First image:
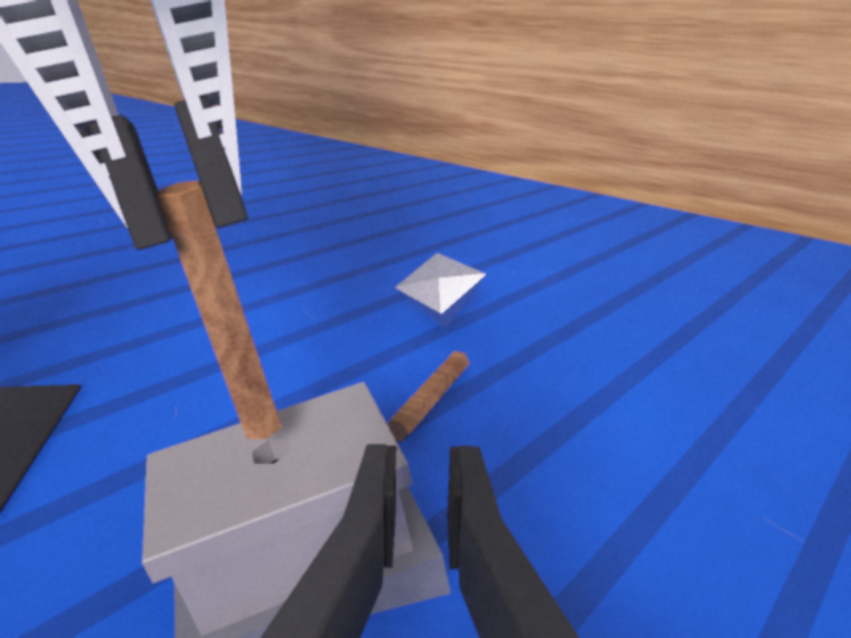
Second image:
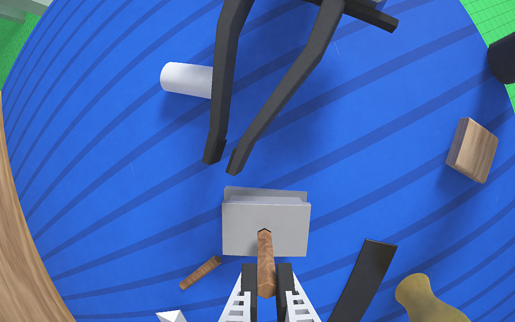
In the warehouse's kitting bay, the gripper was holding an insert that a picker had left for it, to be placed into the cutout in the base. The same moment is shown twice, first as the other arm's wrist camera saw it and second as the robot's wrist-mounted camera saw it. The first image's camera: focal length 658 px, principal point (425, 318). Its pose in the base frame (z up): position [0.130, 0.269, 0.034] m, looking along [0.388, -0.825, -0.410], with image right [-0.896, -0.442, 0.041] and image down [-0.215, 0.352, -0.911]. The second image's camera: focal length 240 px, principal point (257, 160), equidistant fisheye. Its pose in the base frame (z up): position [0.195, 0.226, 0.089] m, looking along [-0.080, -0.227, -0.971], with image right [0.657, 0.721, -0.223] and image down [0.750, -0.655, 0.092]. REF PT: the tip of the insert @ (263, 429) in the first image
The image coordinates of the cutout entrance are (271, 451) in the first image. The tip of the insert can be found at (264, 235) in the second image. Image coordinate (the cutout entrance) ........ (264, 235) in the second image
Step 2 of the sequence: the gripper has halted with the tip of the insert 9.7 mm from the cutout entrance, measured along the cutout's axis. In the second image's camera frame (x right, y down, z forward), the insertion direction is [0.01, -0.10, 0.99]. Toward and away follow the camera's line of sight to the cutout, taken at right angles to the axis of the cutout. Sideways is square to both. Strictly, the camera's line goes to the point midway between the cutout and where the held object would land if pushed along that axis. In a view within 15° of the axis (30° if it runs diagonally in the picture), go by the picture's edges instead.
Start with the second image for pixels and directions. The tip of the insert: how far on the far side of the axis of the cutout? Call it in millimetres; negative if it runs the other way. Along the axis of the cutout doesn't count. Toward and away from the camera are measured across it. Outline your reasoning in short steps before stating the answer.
The second image: tip at (264, 235), cutout at (264, 235)
The first image: tip at (263, 429), cutout at (271, 451)
Let g be the gap along the axis, d the offset away from the second image's camera, and s the offset to the right in the second image
s ≈ 0.0 mm
In the second image it looks 0.6 mm out along the axis: 0.4 g + 0.92 d = 0.6
In the first image it looks 5.8 mm out along the axis: 0.81 g + 0.58 d - 0.02 s = 5.8
Solving: g = 9.7 mm, d = -3.6 mm
=> -3.6

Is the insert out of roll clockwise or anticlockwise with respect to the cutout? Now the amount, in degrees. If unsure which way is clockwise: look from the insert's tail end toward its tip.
0°
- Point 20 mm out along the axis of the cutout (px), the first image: (248, 388)
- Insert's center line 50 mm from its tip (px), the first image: (198, 245)
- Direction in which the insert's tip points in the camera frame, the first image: [0.16, 0.87, 0.47]
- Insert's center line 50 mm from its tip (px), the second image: (266, 275)
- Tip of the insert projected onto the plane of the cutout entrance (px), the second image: (264, 230)
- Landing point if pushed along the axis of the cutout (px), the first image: (274, 458)
